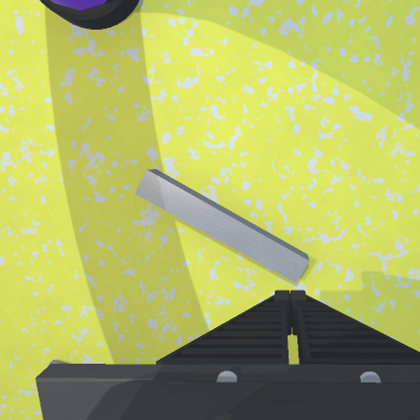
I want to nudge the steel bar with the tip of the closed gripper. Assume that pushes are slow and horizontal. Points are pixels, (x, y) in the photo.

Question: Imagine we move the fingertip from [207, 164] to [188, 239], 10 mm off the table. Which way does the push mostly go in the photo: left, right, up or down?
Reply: down

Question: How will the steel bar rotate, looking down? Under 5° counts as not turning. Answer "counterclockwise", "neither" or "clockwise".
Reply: counterclockwise
